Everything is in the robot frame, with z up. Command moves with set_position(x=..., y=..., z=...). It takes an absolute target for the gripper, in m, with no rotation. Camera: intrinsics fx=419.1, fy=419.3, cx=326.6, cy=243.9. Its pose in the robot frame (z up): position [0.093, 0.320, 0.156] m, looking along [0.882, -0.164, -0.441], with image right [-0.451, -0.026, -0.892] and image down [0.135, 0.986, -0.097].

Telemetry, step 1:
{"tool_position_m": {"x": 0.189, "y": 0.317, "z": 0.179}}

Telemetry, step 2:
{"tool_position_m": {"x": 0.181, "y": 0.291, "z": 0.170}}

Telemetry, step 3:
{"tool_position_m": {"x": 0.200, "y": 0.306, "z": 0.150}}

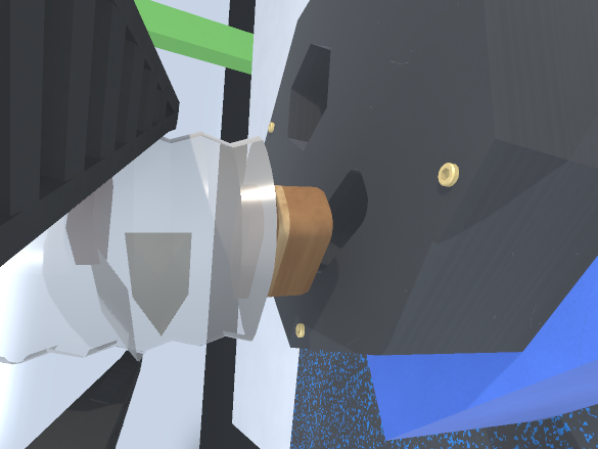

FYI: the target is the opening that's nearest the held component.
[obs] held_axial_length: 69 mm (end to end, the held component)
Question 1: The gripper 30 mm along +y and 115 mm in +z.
set_position(x=0.200, y=0.336, z=0.265)
